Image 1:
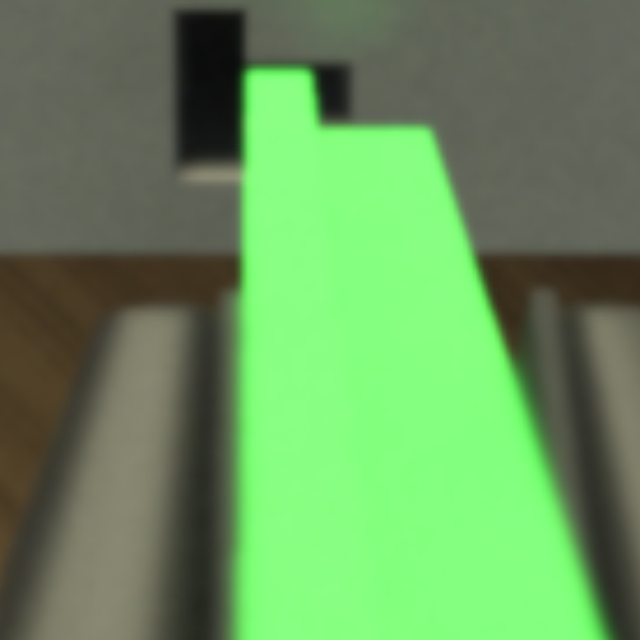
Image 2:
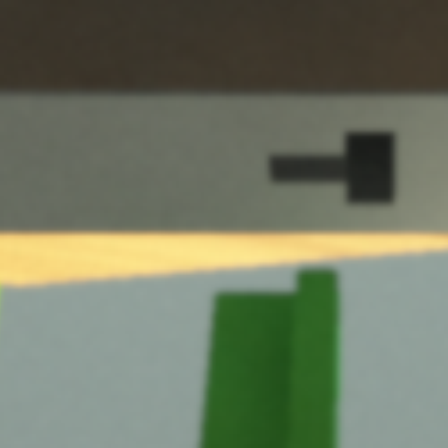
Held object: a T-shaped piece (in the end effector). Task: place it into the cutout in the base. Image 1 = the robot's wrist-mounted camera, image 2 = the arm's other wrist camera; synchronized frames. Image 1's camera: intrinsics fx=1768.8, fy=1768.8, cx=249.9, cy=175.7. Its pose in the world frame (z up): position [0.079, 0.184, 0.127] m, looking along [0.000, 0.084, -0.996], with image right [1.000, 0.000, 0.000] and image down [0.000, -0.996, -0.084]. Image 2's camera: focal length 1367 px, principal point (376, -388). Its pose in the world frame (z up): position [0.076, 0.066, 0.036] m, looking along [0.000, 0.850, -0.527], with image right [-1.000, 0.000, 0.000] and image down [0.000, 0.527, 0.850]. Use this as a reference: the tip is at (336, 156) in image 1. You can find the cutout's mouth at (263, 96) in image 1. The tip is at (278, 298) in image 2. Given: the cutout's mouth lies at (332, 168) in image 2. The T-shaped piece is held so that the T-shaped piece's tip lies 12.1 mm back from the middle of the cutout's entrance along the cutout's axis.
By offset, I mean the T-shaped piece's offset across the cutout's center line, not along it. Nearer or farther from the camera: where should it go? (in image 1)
nearer
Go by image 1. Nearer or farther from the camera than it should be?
farther
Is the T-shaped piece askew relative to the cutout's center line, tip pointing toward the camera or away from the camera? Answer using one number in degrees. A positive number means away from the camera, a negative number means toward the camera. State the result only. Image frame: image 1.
0
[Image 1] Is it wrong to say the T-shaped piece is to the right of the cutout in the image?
No
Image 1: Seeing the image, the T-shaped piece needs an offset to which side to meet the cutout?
The left
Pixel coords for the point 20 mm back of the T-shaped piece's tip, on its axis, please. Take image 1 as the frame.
(356, 283)
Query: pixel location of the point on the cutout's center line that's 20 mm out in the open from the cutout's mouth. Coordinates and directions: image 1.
(265, 195)
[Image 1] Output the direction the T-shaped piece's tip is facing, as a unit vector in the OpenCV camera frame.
[0.00, -0.31, 0.95]
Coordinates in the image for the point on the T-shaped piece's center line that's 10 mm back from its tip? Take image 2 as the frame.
(270, 425)
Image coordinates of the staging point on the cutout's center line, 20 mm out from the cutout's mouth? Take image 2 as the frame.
(325, 398)
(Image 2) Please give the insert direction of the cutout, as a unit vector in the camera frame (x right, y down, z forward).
[0.00, -0.58, 0.82]
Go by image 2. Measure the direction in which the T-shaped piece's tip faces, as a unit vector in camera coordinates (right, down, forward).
[0.00, -0.58, 0.82]
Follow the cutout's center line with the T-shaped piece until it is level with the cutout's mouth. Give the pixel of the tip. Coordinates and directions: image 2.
(286, 166)
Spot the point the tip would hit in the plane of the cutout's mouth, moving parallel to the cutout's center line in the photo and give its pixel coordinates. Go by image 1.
(328, 99)
